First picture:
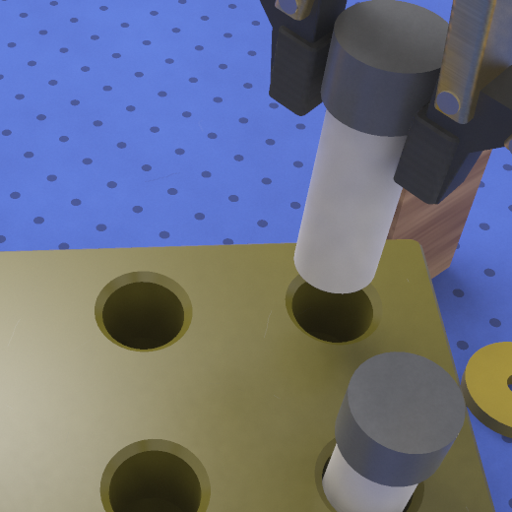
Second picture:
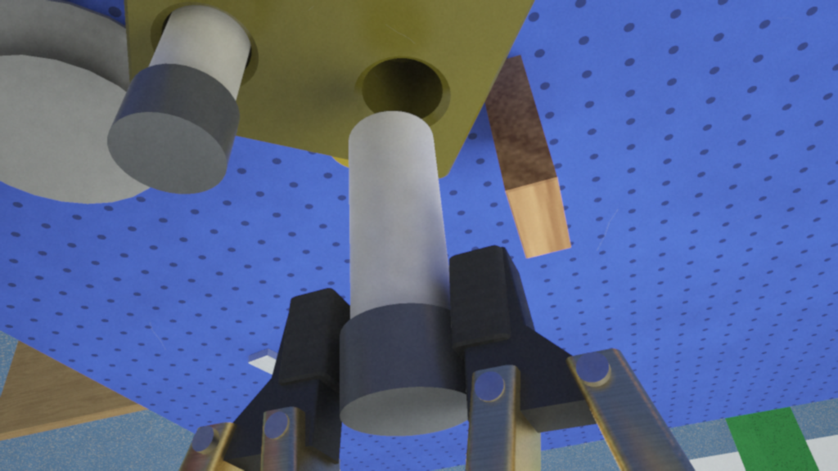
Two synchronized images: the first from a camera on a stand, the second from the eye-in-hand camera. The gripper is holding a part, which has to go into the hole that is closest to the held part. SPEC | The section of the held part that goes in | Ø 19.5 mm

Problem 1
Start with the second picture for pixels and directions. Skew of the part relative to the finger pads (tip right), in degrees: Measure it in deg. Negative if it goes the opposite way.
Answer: -3
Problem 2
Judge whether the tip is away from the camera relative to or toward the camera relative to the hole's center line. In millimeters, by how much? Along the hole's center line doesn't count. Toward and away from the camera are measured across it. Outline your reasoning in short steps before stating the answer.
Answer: The second picture: tip at x=390, y=139, hole at x=402, y=96
The first picture: tip at x=334, y=265, hole at x=333, y=304
Let g be the gap along the axis, d the offset away from the second picture's camera, and s the offset to the right in the second picture
s ≈ -2.4 mm
In the second picture it looks 9.7 mm out along the axis: 0.64 g + 0.77 d + 0.01 s = 9.7
In the first picture it looks -2.6 mm across the axis (right is positive): 0.8 d - 0.61 s = -2.6
Solving: g = 21.3 mm, d = -5.1 mm
Final answer: 5.1 mm toward
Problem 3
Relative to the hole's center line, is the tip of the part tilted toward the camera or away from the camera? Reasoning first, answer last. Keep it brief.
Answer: Tip at x=390, y=139
50 mm back along its center line: x=403, y=334
If it were straight, that would be at x=383, y=329
The difference has a component of 5.0 px away from the camera
At about 2.69 px/mm, that's 5.0 / 2.69 = 1.9 mm
Its rear end leans asin(1.9 / 50) = 2° that way, so its tip points toward the camera
Final answer: toward
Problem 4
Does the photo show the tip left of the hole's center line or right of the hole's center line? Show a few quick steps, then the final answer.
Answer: Tip at x=390, y=139, hole at x=402, y=96
Gap along the axis ≈ 21.5 mm
Pushed straight in, it lands at x=393, y=80
Its miss has a component of 9.5 px left
Scale that way ≈ 3.91 px/mm
Offset = 9.5 / 3.91 = 2.4 mm
Final answer: left
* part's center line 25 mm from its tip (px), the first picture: x=354, y=189
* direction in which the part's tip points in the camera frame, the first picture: [-0.04, 0.65, 0.76]
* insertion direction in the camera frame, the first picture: [-0.02, 0.58, 0.81]
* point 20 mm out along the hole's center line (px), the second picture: x=401, y=151
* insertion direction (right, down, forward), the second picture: [0.00, -0.79, 0.62]
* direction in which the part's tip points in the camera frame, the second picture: [-0.07, -0.81, 0.58]
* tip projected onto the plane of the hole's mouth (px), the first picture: x=319, y=316
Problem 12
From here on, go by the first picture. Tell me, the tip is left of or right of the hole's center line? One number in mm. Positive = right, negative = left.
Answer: -2.6
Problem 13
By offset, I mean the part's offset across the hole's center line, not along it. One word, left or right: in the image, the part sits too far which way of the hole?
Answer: left
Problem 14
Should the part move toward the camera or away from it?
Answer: away
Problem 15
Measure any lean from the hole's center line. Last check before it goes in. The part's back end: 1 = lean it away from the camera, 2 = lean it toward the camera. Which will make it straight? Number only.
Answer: 2
